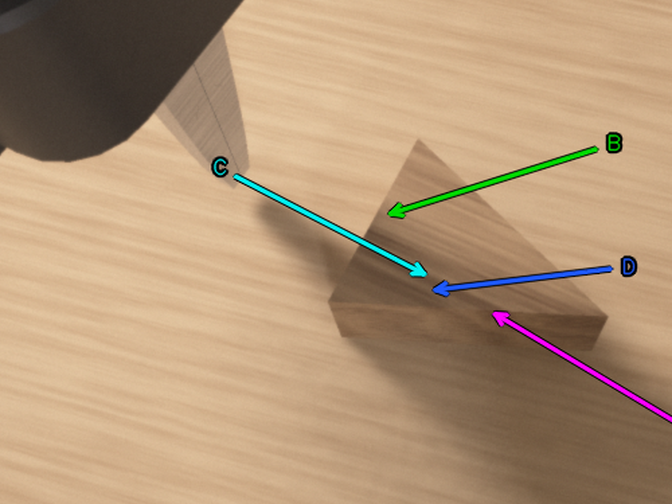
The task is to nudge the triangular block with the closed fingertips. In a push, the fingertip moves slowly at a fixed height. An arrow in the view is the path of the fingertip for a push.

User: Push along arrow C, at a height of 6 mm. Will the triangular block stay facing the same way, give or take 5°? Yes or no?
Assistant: Yes
